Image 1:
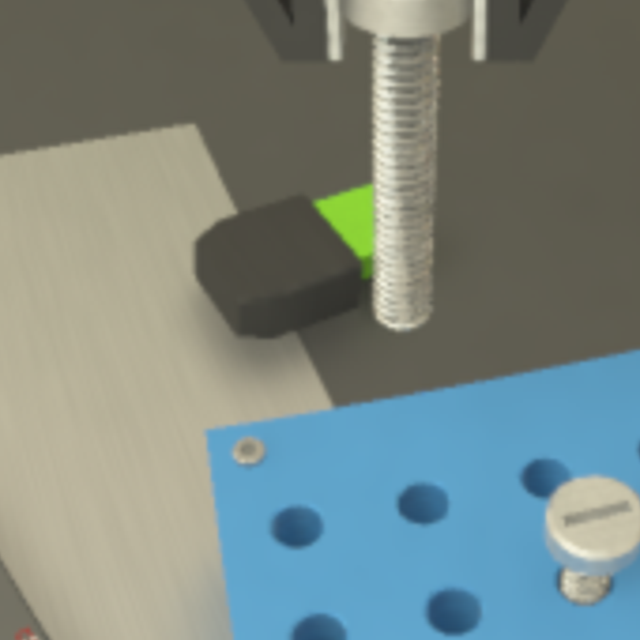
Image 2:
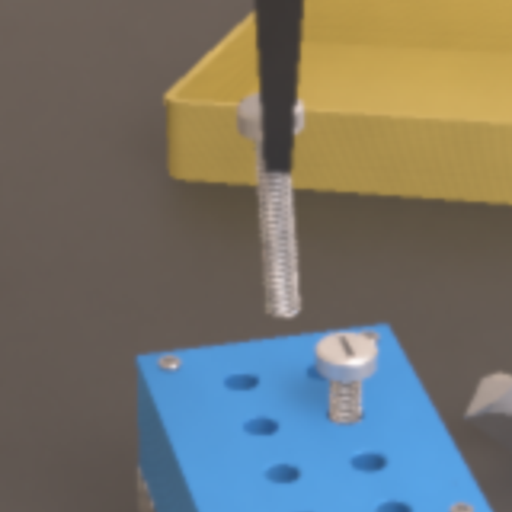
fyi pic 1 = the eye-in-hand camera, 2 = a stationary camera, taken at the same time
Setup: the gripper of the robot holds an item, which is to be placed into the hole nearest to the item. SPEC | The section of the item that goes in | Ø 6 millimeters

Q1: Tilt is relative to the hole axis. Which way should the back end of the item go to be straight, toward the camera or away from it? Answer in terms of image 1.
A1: Toward the camera, by 3°.
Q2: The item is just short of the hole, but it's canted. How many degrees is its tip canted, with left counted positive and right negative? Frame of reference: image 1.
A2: +2°
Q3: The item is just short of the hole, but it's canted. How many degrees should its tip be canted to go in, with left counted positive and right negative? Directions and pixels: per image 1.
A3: -2°
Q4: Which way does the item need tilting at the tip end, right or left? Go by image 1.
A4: Right
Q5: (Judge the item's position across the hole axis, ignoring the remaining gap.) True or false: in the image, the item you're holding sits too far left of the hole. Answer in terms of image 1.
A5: True
